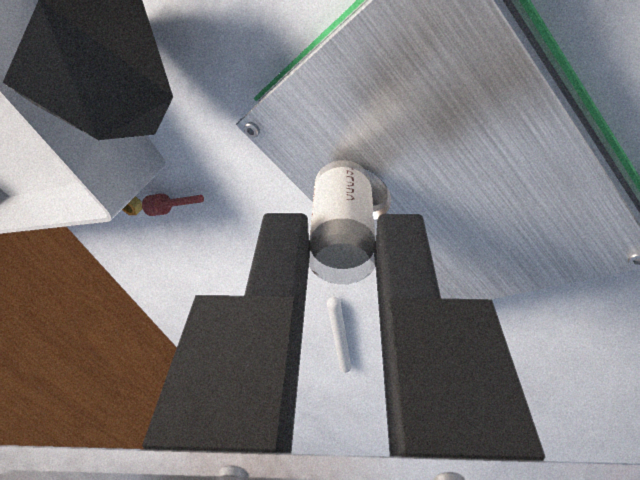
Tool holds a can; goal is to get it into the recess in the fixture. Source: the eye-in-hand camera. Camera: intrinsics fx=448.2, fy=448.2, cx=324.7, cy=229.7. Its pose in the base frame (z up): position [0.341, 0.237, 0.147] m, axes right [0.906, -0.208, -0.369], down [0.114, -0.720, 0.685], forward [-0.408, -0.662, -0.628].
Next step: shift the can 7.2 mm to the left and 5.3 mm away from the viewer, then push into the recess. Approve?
Not yet. That move goes the wrong way. Swing the can's rear end 15 deg to the left and 15 deg away from the viewer, pivoting on its leading end. Shift the can 7.2 mm to the right and 5.3 mm away from the viewer. Then push it straight in.
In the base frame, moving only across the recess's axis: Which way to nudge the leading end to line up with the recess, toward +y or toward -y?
-y
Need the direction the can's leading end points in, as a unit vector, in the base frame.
[-0.36, -0.07, -0.93]
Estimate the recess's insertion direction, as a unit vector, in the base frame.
[0.00, 0.00, -1.00]
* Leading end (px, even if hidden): (342, 181)
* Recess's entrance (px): (357, 194)
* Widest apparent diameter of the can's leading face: 45 px
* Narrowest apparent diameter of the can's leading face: 38 px
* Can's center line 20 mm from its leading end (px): (342, 213)
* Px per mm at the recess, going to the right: 2.6
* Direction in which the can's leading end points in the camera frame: [0.04, -0.63, 0.78]
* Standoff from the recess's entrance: 3.2 mm
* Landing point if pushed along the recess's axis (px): (345, 176)
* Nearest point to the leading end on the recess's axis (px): (355, 199)
